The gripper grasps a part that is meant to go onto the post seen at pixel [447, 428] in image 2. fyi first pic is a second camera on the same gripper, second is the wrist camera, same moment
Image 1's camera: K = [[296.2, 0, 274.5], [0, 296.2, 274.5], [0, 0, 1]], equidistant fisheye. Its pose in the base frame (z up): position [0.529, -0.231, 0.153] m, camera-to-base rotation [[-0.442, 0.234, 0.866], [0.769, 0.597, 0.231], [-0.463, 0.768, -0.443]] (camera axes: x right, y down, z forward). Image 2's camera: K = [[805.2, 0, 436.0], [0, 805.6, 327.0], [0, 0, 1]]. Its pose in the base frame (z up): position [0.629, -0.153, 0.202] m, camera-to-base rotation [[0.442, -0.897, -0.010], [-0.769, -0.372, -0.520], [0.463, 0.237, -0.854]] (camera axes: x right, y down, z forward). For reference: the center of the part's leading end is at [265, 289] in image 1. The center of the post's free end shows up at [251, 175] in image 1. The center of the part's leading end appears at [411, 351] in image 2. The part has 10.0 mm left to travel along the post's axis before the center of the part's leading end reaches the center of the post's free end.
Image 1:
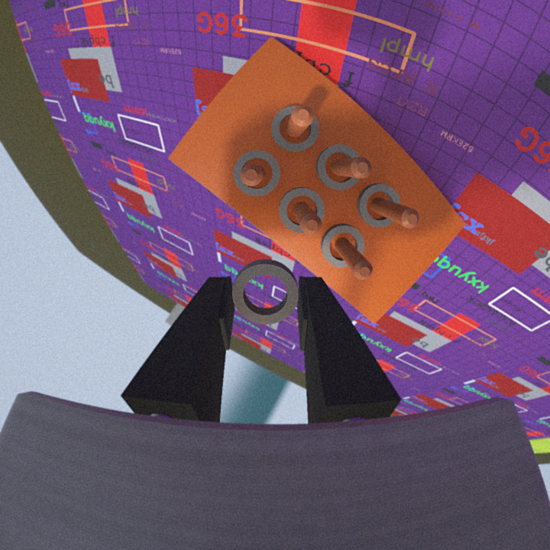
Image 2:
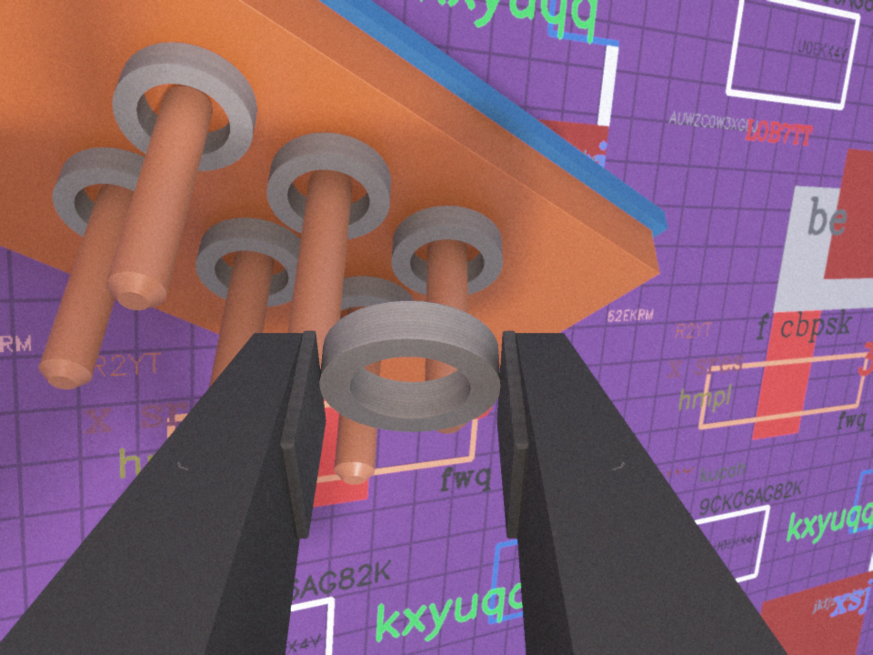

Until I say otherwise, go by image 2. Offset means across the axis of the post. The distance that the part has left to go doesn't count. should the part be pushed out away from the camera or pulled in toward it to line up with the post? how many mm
pushed out away from the camera, 39.5 mm
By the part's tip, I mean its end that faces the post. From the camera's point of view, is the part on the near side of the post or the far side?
The near side.
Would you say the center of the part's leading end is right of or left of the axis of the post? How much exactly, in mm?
left, 5.5 mm
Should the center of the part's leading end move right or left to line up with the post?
right
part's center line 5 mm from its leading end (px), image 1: [265, 294]
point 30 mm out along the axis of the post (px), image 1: [242, 178]
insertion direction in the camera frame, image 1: [-0.01, -0.35, 0.94]
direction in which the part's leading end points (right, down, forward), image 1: [0.00, -0.35, 0.94]
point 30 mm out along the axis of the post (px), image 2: [447, 600]
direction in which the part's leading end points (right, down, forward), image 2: [0.00, -0.82, 0.57]
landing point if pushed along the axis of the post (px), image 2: [412, 290]
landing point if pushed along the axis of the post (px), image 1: [266, 278]
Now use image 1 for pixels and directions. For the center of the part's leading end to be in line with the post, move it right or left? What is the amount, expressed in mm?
left, 5.1 mm
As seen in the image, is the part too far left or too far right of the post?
Too far right
